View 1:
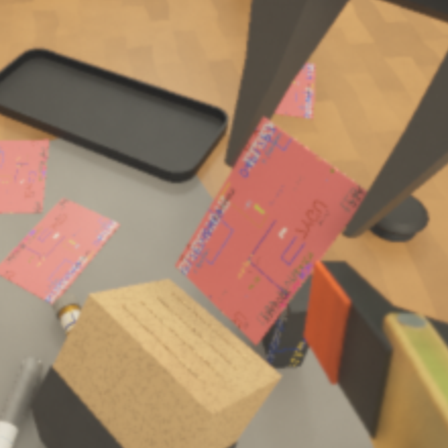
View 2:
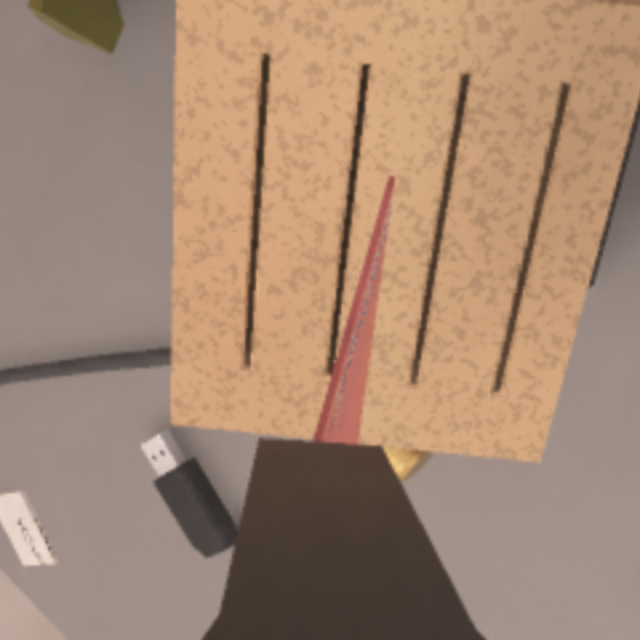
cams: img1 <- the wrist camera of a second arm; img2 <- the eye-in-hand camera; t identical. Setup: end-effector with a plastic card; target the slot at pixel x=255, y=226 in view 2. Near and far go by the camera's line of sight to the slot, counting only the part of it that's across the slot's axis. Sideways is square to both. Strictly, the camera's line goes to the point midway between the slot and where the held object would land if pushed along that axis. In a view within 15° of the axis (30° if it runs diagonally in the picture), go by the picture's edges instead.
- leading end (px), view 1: (213,303)
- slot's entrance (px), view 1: (161,342)
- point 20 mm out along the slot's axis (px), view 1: (181,309)
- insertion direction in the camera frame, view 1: [-0.41, 0.84, 0.36]
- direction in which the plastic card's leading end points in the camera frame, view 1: [-0.38, 0.79, 0.49]
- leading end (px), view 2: (369,338)
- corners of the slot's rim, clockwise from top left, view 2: (261,62), (269,63), (250,363), (243,362)
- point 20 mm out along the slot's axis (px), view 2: (243,288)
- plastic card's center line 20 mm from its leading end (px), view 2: (348,421)
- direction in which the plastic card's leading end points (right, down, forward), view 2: [0.21, -0.74, 0.64]
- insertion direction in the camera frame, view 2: [0.08, -0.70, 0.71]
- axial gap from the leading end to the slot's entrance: 0.0234 m
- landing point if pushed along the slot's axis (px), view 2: (373,263)
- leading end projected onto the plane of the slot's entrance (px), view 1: (191,340)

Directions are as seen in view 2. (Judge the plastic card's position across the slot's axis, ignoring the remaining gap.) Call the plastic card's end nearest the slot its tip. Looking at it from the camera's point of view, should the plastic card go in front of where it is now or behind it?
front

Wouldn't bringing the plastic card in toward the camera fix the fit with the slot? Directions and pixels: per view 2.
Yes

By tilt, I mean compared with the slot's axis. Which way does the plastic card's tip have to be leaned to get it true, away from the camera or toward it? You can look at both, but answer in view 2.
Away

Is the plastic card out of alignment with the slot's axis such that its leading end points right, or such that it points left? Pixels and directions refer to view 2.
right
